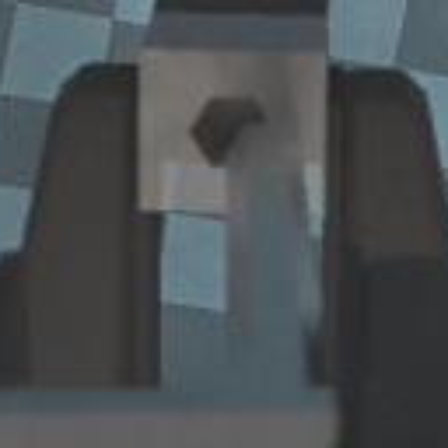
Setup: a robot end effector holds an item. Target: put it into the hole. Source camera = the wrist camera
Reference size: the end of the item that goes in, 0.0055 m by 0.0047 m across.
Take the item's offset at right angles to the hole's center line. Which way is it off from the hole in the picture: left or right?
Right

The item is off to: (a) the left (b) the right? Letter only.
b

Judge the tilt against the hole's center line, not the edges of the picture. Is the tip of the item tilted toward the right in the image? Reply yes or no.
no

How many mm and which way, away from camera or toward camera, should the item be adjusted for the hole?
1.1 mm toward the camera.

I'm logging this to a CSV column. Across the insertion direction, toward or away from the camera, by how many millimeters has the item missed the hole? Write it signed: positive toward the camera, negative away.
-1.1

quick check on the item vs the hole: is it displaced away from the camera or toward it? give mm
away from the camera, 1.1 mm

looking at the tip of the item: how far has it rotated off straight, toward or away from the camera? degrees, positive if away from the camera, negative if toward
+5°

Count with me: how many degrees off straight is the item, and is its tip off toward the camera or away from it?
5 degrees, away from the camera.
